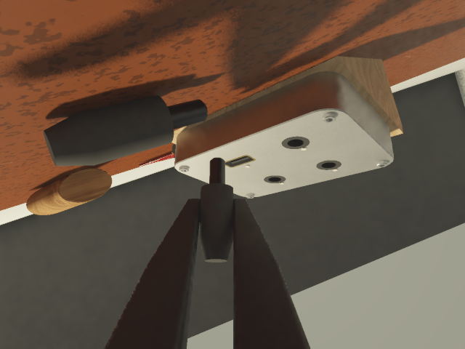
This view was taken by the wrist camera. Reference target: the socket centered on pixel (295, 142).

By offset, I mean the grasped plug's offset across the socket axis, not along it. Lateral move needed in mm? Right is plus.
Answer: 28.3 mm
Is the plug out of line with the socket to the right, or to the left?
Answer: left
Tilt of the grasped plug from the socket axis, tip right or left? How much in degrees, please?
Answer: 1° left
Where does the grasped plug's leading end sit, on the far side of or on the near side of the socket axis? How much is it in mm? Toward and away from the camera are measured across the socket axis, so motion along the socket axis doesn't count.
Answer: 5.6 mm to the near side
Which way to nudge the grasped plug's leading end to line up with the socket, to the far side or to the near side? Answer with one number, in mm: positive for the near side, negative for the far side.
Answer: -5.6
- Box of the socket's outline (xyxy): [287, 139, 303, 146]
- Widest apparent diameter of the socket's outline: 17 px
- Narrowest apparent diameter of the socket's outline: 7 px
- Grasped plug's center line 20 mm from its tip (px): (216, 214)
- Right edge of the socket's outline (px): (303, 142)
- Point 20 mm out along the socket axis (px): (297, 193)
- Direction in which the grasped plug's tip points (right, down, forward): [0.00, -0.94, 0.35]
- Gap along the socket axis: 9.0 mm
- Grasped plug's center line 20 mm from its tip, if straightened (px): (215, 214)
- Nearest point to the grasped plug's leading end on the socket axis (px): (296, 165)
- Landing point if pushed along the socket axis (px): (218, 136)
